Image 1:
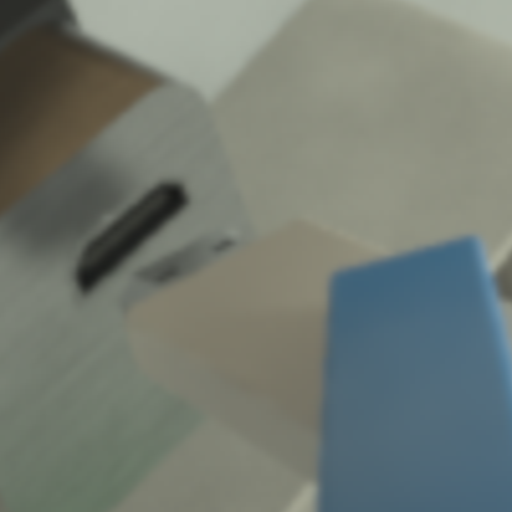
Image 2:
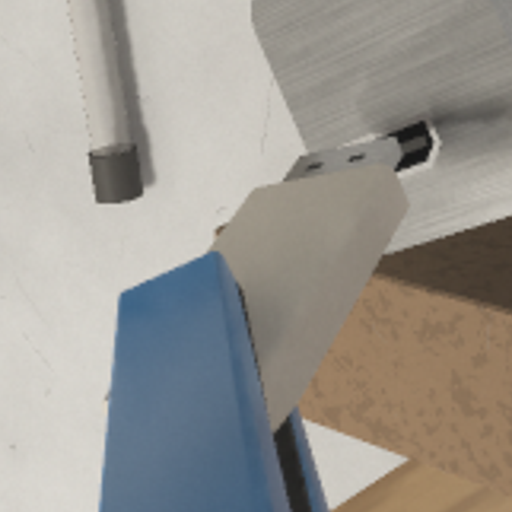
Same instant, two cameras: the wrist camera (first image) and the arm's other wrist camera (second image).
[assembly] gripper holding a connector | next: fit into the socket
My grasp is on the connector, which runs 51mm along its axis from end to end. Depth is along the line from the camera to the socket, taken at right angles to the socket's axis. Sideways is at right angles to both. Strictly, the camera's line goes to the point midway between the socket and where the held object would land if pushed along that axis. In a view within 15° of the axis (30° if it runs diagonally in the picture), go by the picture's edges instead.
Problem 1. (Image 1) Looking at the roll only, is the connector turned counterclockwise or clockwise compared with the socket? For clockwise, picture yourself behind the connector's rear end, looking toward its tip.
Clockwise
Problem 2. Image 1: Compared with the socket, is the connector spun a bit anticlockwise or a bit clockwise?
clockwise
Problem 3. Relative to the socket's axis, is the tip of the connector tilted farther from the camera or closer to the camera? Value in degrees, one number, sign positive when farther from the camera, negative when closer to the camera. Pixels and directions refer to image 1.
19
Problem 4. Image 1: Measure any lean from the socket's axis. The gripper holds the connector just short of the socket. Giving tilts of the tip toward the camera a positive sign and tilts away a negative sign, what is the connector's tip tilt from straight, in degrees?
-19°
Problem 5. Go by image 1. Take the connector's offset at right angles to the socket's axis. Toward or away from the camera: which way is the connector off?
Away from the camera
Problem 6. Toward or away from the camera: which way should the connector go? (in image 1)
Toward the camera
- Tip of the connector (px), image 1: (182, 270)
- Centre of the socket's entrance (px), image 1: (129, 231)
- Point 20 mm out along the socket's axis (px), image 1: (269, 316)
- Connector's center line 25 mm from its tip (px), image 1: (315, 340)
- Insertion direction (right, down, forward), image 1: [-0.70, -0.29, 0.65]
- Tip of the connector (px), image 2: (354, 159)
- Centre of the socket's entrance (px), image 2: (390, 154)
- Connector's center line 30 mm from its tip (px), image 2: (263, 298)
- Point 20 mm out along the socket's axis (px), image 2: (297, 198)
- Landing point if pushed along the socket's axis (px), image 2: (386, 144)
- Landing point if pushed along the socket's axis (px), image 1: (133, 241)
